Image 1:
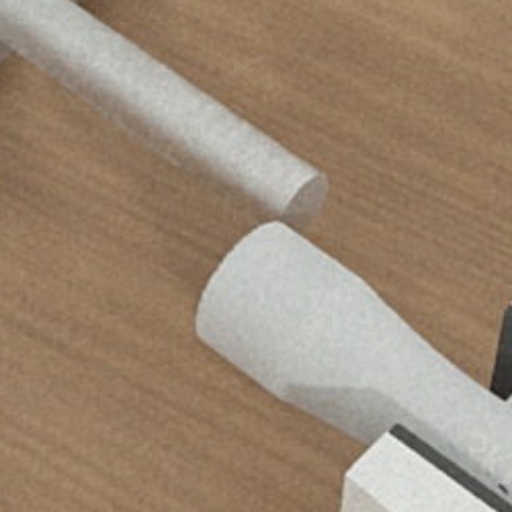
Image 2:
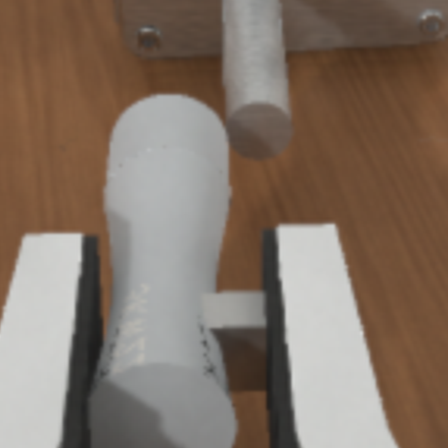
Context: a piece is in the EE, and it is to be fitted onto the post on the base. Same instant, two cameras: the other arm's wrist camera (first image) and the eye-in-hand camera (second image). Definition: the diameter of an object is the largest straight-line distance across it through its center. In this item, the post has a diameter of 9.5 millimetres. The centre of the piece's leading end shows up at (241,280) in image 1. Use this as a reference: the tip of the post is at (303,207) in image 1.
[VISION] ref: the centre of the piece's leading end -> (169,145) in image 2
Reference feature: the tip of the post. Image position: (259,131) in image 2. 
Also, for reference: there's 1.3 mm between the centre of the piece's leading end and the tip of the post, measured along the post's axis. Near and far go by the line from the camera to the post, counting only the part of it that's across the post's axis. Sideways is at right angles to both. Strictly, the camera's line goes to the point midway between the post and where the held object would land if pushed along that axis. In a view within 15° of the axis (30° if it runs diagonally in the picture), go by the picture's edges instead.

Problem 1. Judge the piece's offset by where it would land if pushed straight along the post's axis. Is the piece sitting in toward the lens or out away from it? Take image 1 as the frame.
in
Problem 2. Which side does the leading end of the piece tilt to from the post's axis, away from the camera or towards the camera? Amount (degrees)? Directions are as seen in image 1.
towards, 0.1 deg
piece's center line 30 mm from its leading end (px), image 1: (444,428)
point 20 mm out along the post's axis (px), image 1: (434,299)
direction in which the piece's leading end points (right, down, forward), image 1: [-0.74, -0.48, 0.48]
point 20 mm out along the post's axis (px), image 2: (265,226)
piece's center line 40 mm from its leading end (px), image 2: (161,363)
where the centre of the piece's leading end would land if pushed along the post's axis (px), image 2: (169,139)
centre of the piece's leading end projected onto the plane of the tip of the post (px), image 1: (233,274)
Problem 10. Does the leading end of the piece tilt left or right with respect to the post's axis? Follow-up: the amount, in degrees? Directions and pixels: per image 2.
left, 0.2 deg
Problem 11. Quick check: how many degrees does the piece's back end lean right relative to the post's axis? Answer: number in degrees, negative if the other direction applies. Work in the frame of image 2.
0.2
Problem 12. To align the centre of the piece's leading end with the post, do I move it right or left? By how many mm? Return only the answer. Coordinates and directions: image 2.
right, 12.7 mm
